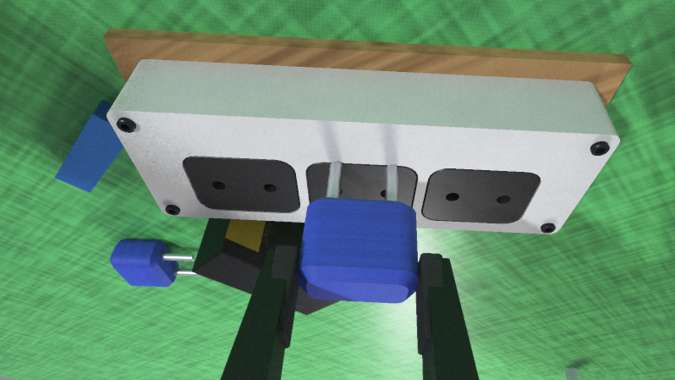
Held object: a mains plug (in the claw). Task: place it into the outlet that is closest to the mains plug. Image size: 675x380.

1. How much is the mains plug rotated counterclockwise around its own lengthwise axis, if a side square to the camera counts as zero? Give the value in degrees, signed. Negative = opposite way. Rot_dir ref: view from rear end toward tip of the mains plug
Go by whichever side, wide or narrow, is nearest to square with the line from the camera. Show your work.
Across its tip, its midline runs from [330, 164] to [397, 168]
Square to the camera, that would run from [330, 164] to [397, 168]
So it's rolled about 0°
So: 0

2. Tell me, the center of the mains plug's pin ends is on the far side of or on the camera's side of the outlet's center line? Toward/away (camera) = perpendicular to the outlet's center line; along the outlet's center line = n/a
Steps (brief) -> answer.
Tip at [364, 166], outlet at [361, 192]
Gap along the axis ≈ 0.2 mm
Pushed straight in, it lands at [364, 166]
Its miss has a component of 26.6 px towards the camera
Scale that way ≈ 1.78 px/mm
Offset = 26.6 / 1.78 = 14.9 mm
So: camera's side

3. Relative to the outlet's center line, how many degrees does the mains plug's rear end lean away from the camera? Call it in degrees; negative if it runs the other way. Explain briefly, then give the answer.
Tip at [364, 166]
30 mm back along its center line: [359, 242]
If it were straight, that would be at [359, 242]
The difference has a component of 0.5 px away from the camera
At about 1.75 px/mm, that's 0.5 / 1.75 = 0.3 mm
Its rear end leans asin(0.3 / 30) = 1° that way, so its tip points towards the camera
So: +1

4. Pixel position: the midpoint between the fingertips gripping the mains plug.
[358, 261]

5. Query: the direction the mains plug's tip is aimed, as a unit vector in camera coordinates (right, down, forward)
[0.03, -0.78, 0.63]
